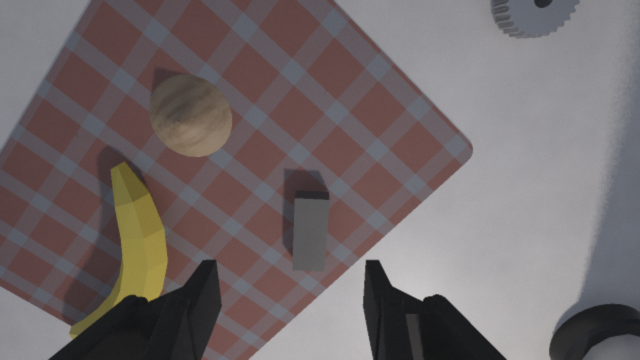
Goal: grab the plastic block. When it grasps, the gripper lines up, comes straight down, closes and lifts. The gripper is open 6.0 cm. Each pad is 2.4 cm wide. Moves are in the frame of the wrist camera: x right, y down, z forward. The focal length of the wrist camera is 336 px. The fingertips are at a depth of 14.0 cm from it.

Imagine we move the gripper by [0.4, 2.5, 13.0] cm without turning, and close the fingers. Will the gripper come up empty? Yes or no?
No

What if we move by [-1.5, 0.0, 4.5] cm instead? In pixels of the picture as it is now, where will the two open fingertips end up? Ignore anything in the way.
[216, 258] and [325, 258]

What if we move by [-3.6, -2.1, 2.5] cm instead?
[161, 226] and [284, 226]
